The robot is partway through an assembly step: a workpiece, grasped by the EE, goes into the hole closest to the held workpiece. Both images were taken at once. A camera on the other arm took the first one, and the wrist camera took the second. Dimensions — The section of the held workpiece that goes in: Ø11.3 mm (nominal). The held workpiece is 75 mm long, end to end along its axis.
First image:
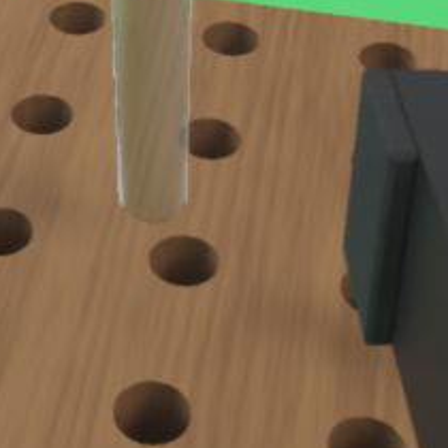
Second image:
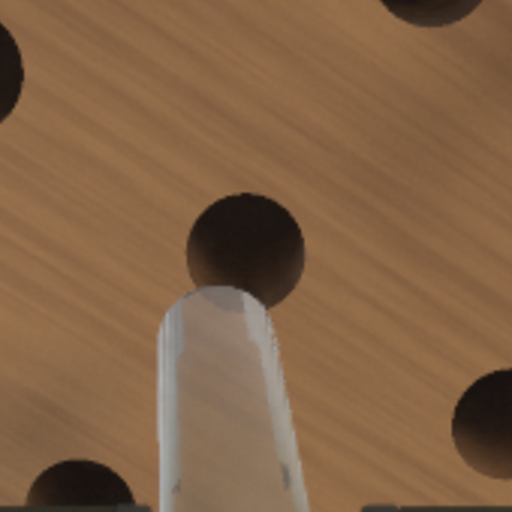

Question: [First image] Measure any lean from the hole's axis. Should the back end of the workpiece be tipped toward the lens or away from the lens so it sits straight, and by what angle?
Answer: Away from the lens, 5.0°
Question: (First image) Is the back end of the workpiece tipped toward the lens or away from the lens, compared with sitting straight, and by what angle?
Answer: Toward the lens, 5.0°
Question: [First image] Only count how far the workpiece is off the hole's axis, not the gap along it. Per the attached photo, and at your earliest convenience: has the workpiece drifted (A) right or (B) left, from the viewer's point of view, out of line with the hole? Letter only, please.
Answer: B
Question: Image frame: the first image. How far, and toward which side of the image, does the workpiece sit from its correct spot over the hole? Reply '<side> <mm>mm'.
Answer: left 6.0mm
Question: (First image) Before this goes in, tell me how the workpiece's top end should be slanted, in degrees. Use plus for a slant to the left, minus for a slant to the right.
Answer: -2.6°
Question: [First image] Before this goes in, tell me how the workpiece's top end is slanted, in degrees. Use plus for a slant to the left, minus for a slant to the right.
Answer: +2.6°
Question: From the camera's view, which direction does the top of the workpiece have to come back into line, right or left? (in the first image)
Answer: Right
